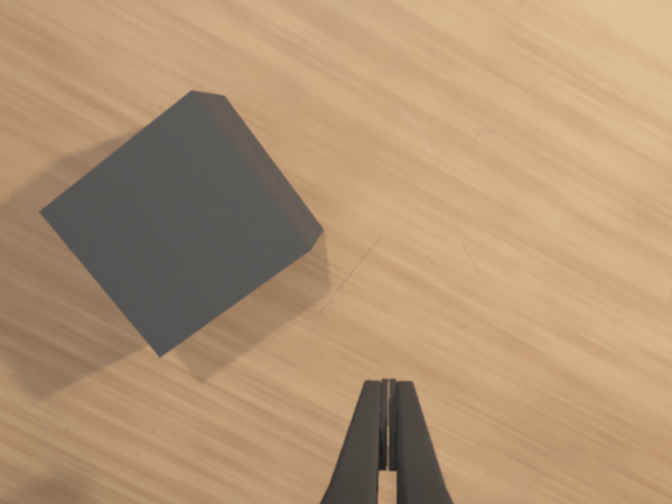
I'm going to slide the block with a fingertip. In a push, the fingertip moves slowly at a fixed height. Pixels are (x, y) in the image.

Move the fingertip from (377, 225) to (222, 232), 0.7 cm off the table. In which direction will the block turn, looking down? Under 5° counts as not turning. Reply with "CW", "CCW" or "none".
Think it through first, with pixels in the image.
In the image, it goes mostly left.
The center of mass is at (193, 221). Projected to the push's height, it's at (204, 216).
The push's line passes below the center of mass.
Pushing left, below the center of mass, turns it clockwise.
Answer: CW
